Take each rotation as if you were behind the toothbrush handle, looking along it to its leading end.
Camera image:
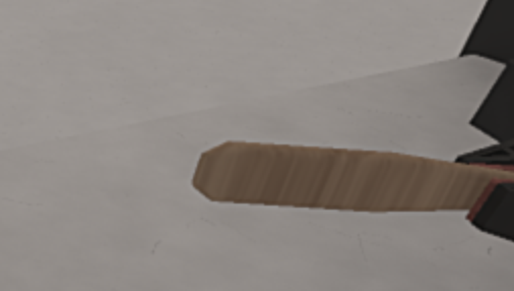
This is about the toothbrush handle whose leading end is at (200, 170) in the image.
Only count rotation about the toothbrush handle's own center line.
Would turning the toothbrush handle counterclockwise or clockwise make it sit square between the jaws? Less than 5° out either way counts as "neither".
counterclockwise
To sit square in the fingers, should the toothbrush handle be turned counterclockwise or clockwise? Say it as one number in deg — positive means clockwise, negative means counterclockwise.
-8
